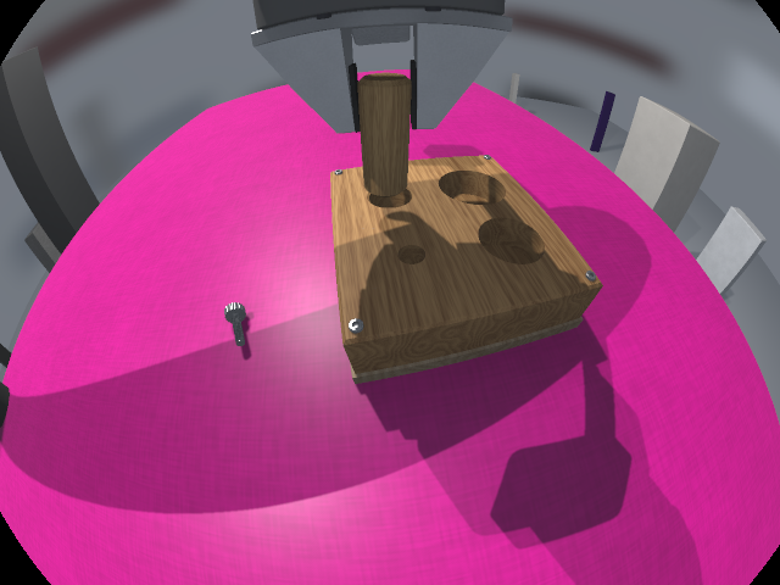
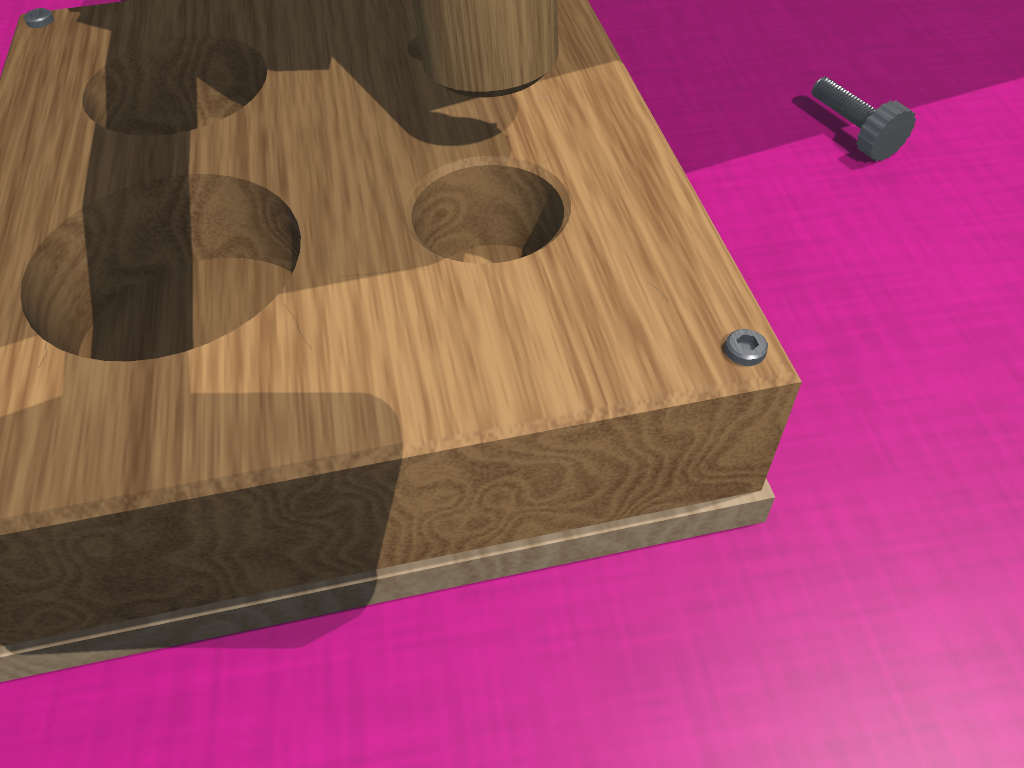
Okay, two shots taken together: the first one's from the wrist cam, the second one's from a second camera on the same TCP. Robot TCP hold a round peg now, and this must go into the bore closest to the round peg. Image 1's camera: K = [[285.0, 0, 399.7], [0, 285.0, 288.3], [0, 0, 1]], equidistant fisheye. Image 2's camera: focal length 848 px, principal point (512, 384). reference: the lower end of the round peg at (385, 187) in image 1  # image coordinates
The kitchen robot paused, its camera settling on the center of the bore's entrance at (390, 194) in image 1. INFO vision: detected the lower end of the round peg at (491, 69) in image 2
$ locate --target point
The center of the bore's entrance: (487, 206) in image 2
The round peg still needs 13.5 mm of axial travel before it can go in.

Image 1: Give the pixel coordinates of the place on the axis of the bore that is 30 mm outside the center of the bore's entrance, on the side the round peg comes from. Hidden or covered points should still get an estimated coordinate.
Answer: (387, 143)

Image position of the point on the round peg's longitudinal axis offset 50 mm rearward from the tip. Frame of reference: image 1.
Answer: (384, 82)

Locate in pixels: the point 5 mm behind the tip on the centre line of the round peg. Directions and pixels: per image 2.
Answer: (488, 37)

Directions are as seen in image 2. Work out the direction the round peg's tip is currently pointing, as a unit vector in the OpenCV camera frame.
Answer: [0.08, 0.67, 0.73]

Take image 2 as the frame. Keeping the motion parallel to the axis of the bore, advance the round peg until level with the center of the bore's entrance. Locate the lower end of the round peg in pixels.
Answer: (495, 147)

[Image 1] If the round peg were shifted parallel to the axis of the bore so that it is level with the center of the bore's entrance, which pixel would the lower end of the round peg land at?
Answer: (387, 210)

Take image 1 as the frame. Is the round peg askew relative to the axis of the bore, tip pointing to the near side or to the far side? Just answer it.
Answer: far side

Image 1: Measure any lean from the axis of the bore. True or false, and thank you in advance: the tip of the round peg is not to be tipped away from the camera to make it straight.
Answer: True

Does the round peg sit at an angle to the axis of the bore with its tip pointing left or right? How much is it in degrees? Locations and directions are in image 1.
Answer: left, 2 deg

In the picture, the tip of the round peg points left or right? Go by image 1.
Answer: left

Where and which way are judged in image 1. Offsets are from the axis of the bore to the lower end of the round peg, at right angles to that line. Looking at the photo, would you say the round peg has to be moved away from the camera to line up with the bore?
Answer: Yes

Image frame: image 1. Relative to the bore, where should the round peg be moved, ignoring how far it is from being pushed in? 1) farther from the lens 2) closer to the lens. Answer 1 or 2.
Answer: 1

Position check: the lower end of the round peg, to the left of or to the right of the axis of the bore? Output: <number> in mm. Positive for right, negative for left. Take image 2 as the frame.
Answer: 1.8
